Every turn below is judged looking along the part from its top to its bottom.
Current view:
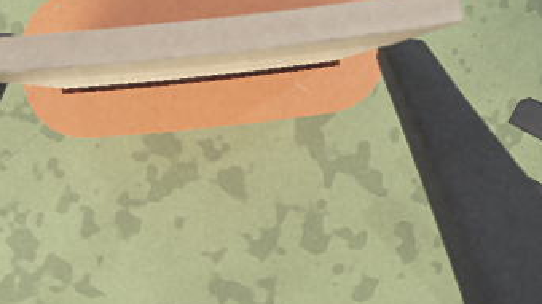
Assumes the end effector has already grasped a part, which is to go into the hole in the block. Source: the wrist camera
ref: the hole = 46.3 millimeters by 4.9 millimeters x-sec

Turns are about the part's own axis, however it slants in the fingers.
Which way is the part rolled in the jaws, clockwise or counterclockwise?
Counterclockwise
